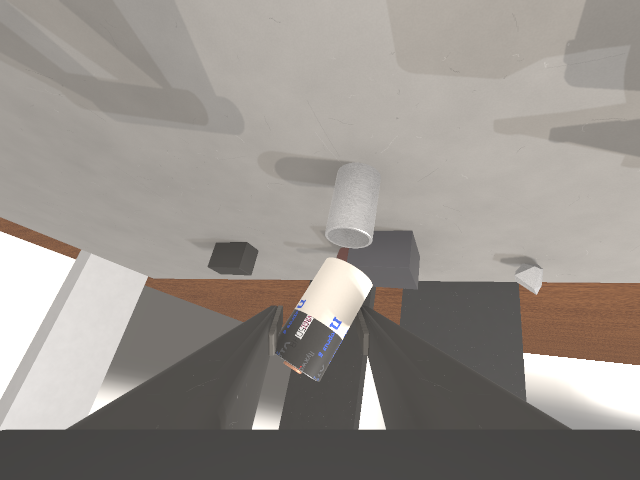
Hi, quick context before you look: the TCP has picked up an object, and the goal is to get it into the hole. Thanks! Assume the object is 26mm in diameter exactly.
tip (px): (348, 272)
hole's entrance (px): (348, 238)
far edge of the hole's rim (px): (346, 246)
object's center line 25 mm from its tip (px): (322, 316)
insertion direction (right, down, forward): [0.19, -0.90, 0.40]
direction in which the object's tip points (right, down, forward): [0.52, -0.78, 0.34]
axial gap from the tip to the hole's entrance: 38.9 mm
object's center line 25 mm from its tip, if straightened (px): (340, 323)
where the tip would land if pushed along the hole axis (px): (359, 205)
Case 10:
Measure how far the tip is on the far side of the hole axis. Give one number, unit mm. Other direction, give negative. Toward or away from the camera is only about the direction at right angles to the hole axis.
-43.8
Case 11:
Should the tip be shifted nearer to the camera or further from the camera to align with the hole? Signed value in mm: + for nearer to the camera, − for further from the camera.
-43.8
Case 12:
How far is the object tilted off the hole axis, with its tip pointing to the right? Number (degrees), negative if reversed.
20
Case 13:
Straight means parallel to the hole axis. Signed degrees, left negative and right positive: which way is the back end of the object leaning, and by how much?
-20°
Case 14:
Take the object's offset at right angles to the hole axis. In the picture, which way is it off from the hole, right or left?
right
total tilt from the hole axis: 20°
